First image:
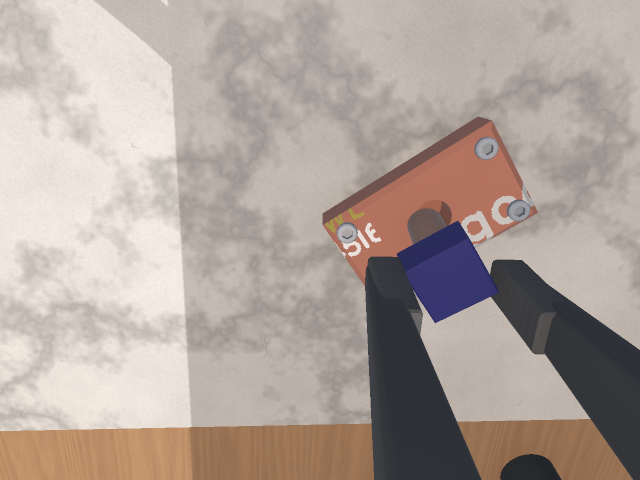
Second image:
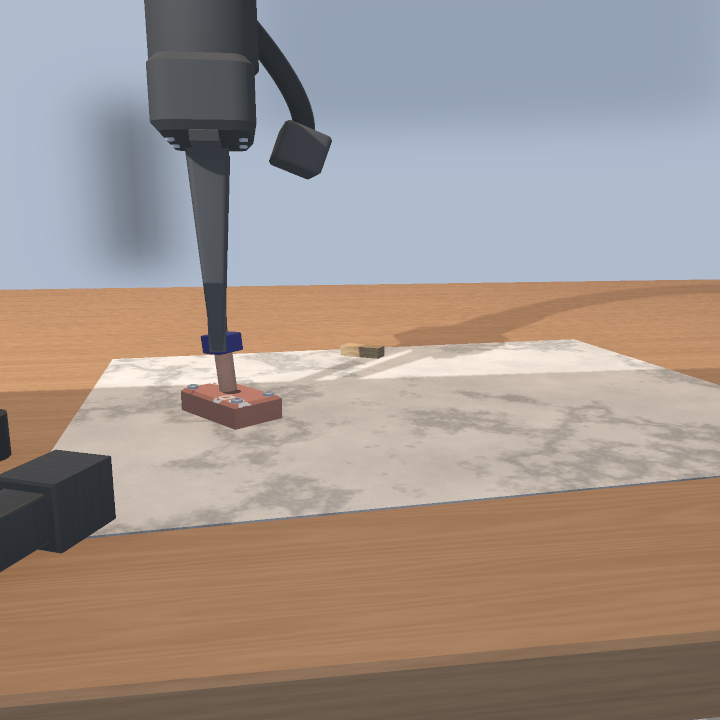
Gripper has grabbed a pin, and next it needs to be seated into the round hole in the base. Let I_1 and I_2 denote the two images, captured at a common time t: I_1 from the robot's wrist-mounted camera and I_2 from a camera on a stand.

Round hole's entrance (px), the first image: [433, 217]
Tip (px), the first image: [424, 224]
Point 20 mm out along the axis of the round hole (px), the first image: [451, 240]
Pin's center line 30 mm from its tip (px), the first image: [447, 273]
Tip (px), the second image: [228, 389]
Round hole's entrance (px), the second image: [232, 391]
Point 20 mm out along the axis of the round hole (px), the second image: [230, 359]
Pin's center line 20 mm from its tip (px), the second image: [223, 357]
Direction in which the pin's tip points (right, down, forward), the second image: [0.10, 0.98, 0.19]
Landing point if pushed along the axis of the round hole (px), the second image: [228, 390]
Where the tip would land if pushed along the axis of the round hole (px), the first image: [424, 223]
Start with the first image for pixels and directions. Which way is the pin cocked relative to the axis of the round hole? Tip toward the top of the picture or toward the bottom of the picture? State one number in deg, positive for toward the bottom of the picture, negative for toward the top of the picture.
-5
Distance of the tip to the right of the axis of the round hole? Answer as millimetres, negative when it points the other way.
-3
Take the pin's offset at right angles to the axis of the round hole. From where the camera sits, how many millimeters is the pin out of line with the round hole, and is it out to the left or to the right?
3 mm, to the left
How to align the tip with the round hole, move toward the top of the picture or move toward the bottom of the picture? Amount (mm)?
Up, 2 mm
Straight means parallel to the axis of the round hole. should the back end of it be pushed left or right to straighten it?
right
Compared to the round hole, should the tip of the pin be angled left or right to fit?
Left.
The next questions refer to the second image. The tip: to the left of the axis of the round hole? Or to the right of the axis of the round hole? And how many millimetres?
Left, 2 mm
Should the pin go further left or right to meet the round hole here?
right
